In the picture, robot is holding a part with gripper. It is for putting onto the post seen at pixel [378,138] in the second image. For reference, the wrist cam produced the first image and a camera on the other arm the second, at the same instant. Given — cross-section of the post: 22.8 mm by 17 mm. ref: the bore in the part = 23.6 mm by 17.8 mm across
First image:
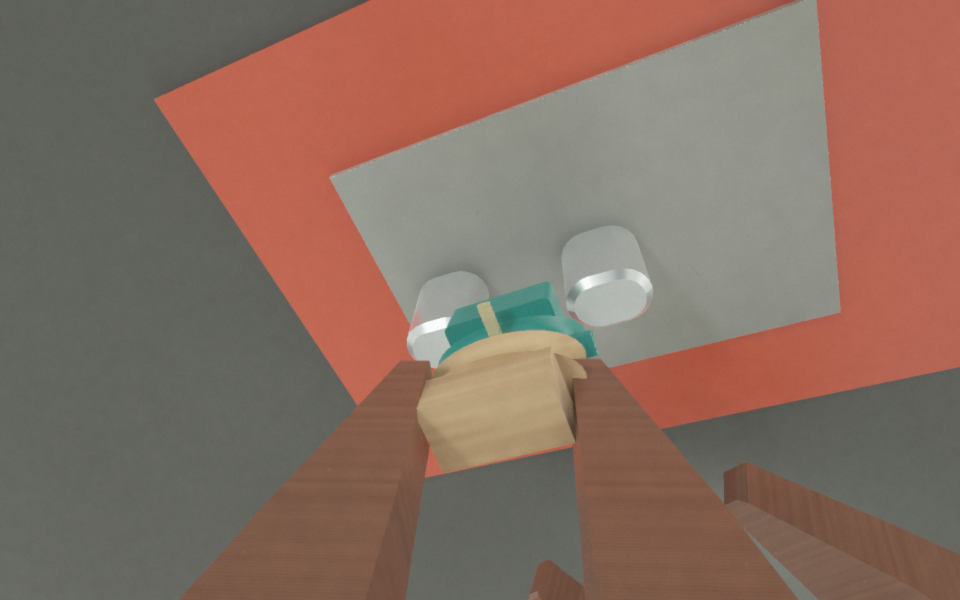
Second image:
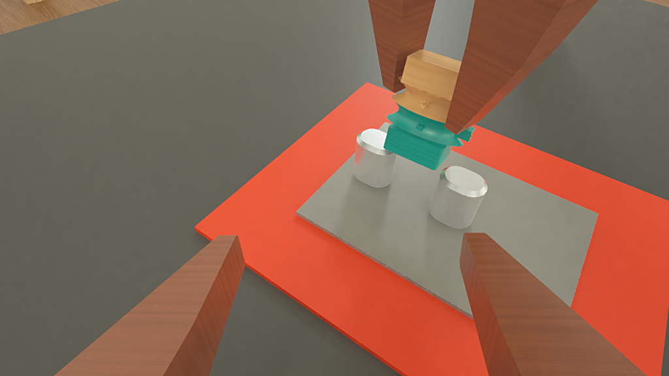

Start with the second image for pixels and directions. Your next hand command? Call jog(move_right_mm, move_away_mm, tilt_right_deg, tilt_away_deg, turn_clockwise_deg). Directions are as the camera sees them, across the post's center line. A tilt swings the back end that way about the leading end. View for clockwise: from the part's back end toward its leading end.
jog(-20.2, 6.9, -4, -12, 1)

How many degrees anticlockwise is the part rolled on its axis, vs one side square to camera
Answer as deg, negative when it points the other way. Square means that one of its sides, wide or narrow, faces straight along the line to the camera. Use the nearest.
-13.9

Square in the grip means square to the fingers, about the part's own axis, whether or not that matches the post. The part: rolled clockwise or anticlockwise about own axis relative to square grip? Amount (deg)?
18.3 degrees anticlockwise
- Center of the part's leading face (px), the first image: (514, 331)
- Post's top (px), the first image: (444, 347)
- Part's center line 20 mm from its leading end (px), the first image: (506, 367)
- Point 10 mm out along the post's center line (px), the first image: (440, 371)
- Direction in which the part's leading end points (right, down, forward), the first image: [0.16, -0.36, 0.92]
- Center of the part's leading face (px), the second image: (416, 150)
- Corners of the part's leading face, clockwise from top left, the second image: (381, 148), (400, 132), (450, 153), (435, 171)
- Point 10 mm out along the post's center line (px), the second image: (380, 123)
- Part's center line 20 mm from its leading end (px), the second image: (428, 114)
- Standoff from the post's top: 2.5 mm
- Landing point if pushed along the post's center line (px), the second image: (415, 154)
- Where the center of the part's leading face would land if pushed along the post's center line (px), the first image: (514, 326)

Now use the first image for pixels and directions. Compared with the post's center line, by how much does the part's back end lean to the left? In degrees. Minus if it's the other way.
5.9

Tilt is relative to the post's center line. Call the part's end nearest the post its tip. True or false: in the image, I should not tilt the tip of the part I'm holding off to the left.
False
